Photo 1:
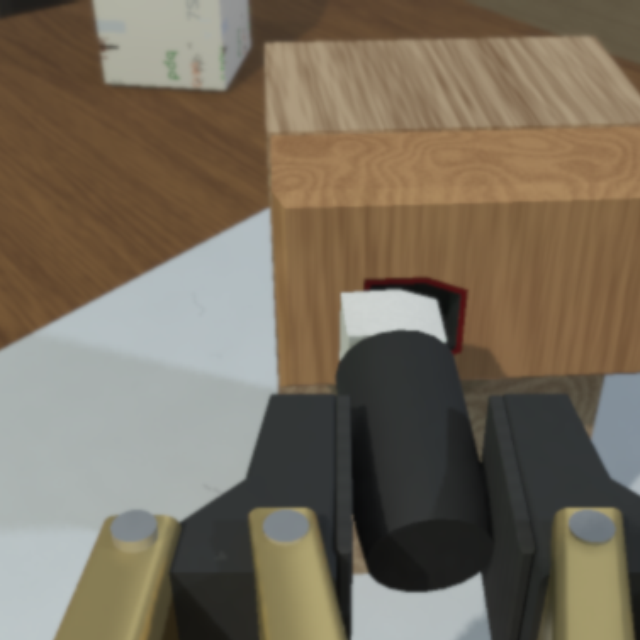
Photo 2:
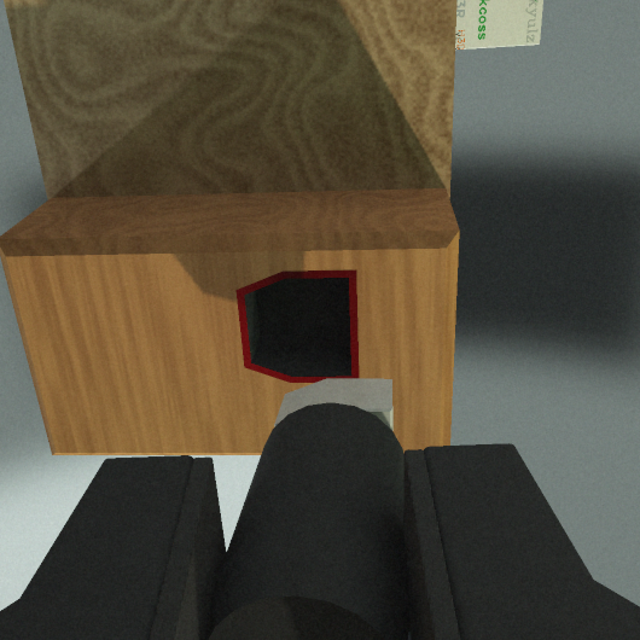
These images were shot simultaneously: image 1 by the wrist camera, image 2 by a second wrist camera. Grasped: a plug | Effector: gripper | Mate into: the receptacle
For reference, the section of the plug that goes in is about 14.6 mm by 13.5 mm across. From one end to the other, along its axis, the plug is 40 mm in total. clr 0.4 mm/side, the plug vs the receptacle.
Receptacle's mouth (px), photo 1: [413, 323]
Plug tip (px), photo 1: [386, 327]
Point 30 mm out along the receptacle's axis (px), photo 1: [440, 449]
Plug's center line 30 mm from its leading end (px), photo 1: [417, 491]
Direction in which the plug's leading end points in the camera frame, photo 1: [-0.09, -0.72, 0.68]
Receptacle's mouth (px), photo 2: [298, 329]
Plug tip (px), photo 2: [339, 430]
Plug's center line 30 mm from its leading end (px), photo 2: [313, 590]
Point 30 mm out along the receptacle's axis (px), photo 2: [272, 465]
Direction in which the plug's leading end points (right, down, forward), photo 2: [0.09, -0.32, 0.94]
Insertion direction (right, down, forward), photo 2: [0.06, -0.44, 0.89]
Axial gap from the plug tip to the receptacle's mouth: 12.4 mm
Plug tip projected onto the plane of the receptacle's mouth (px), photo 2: [343, 379]
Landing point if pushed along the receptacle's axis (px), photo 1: [378, 281]

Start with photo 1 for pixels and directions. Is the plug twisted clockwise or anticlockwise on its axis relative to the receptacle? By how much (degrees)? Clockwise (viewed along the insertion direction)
0°

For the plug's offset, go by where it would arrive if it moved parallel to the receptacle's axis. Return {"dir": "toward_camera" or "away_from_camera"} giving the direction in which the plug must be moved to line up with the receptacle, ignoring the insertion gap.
{"dir": "away_from_camera"}

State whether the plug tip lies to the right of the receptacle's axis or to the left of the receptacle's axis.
Left

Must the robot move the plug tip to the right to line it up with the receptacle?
Yes

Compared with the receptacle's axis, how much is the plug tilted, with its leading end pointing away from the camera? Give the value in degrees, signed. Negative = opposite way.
-8

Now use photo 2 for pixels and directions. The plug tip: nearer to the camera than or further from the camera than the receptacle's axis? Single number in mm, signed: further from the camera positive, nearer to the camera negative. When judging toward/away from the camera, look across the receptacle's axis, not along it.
7.2

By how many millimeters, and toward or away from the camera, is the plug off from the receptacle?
7.2 mm away from the camera.
